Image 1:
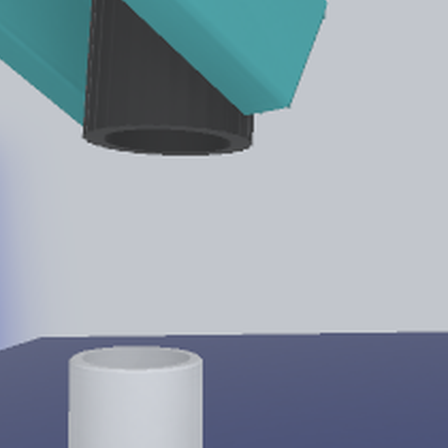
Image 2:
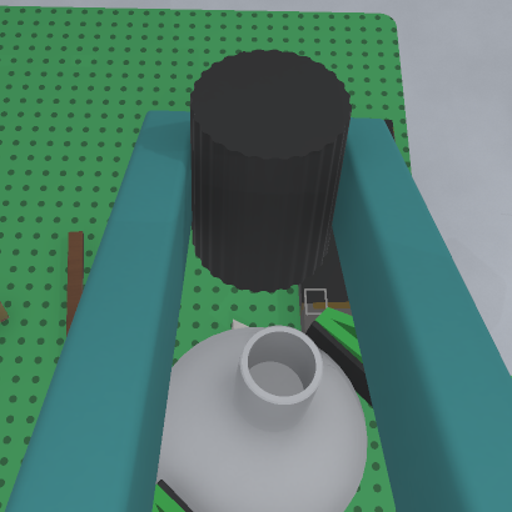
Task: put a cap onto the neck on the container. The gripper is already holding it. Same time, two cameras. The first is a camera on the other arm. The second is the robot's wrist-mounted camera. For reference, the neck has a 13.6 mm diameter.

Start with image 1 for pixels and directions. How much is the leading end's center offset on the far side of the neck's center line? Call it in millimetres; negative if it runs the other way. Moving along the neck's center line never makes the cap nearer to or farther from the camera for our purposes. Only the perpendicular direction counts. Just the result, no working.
11
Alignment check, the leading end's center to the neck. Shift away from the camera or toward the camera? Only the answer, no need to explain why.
toward
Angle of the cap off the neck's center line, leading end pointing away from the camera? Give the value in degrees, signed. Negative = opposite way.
-7
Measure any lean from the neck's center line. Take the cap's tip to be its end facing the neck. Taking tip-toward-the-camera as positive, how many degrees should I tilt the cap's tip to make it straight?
-7 degrees
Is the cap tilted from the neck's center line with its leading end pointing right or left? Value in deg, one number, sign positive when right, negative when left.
-2
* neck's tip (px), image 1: [136, 357]
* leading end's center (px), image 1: [167, 141]
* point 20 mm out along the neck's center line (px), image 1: [138, 161]
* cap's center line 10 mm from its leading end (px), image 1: [171, 59]
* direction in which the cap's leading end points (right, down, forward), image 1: [-0.04, 0.97, -0.24]
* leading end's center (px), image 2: [260, 235]
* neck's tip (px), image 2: [281, 363]
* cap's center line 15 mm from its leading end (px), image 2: [265, 166]
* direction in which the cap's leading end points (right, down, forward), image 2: [-0.04, 0.68, 0.73]
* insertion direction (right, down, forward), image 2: [-0.10, 0.59, 0.80]
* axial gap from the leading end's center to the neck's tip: 23 mm
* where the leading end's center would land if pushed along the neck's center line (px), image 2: [244, 306]
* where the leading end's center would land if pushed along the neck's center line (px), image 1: [166, 339]
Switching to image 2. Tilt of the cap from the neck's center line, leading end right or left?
right
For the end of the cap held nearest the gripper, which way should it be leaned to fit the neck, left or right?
right
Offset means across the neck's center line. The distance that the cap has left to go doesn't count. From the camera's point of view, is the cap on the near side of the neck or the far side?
The far side.
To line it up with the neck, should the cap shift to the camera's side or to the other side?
the camera's side
